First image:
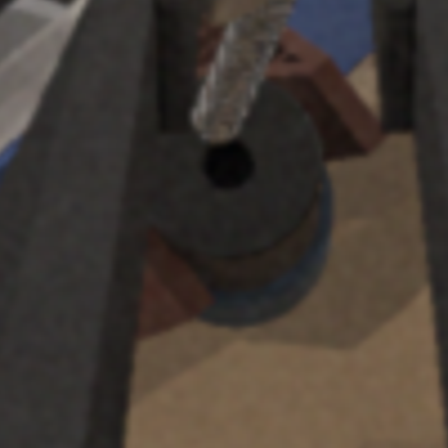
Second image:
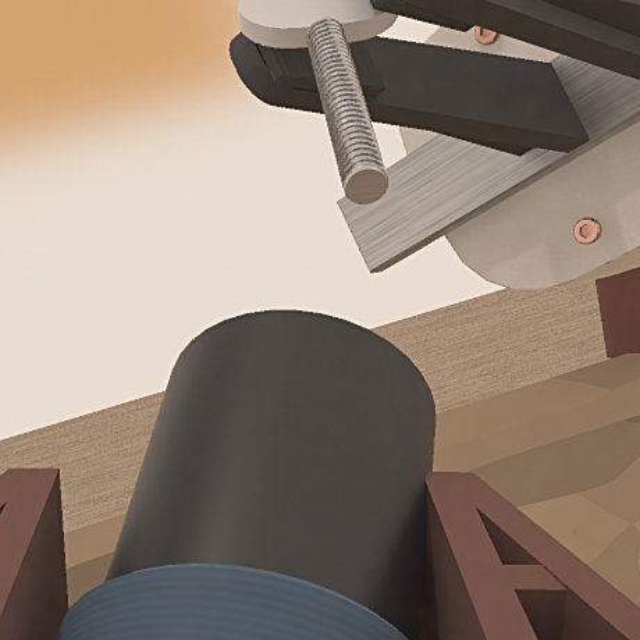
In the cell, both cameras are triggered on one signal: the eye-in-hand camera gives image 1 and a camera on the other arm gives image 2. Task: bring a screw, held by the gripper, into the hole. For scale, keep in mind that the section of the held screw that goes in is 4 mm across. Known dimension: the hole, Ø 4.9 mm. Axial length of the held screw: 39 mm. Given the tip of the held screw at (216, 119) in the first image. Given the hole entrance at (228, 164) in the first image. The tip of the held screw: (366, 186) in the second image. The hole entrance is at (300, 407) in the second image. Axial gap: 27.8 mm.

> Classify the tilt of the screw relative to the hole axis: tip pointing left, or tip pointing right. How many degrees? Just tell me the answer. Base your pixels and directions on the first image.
Left, 11 degrees

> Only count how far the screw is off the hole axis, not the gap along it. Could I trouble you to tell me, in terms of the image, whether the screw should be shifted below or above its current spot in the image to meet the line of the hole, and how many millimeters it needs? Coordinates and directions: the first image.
Above, 2.3 mm
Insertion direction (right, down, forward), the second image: [-0.20, 0.71, -0.67]
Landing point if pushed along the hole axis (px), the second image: (325, 425)
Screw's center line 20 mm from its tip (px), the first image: (260, 15)
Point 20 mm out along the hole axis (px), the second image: (336, 226)
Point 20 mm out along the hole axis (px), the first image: (222, 114)
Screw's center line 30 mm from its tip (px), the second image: (321, 21)

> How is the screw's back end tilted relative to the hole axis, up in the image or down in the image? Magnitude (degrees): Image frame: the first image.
Up, 9 degrees

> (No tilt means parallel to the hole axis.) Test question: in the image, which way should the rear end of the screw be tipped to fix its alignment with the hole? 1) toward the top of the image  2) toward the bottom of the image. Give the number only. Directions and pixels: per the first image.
2
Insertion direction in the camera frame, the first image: [0.00, 0.36, 0.93]
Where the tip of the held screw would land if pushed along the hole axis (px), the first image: (225, 187)

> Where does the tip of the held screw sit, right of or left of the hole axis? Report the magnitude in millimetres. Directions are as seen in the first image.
Left, 0.2 mm
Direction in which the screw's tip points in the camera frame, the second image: [0.06, 0.71, -0.70]
